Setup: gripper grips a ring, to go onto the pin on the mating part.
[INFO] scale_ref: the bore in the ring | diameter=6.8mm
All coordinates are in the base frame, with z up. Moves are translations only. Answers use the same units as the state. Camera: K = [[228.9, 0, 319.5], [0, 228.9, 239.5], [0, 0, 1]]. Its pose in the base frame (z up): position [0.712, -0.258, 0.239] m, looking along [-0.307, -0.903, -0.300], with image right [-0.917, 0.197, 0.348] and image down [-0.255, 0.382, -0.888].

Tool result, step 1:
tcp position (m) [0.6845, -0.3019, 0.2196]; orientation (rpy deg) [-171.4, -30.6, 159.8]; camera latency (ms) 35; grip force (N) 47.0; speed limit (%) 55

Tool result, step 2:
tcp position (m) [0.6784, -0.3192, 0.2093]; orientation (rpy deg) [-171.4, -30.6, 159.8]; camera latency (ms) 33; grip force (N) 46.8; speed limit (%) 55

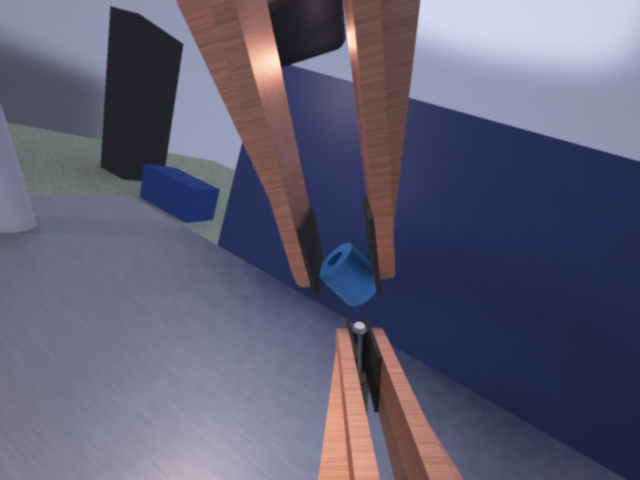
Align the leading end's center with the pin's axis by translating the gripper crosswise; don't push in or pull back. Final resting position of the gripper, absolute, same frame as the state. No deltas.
[0.6775, -0.3226, 0.2095]
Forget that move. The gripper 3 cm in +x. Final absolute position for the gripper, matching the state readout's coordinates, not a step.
[0.7084, -0.3192, 0.2093]
